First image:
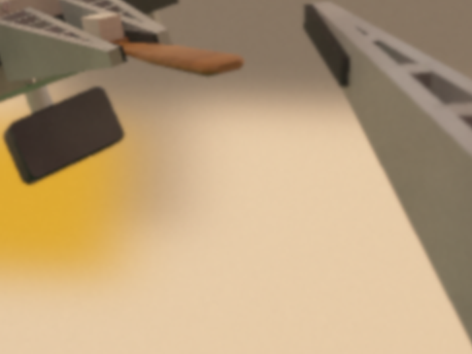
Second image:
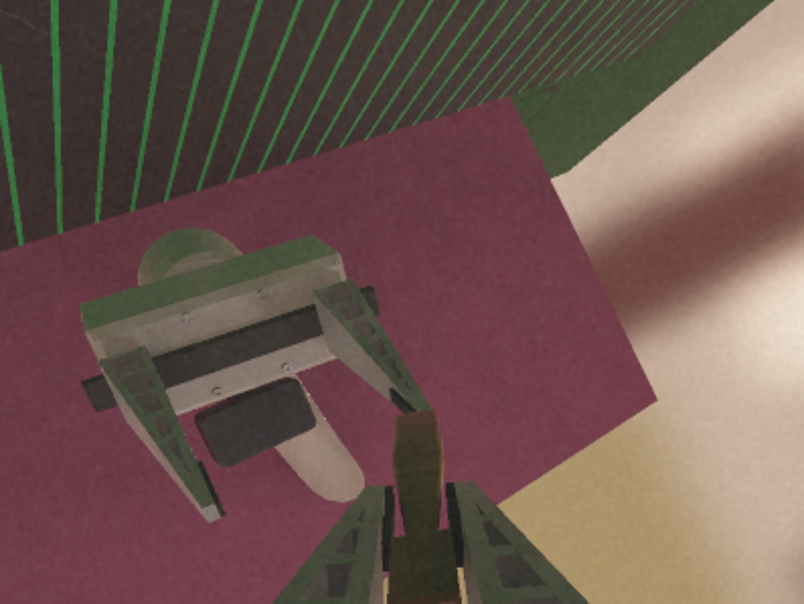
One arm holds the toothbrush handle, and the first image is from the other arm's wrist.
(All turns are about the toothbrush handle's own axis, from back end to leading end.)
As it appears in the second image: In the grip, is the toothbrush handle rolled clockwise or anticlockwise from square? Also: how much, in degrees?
anticlockwise, 7 deg
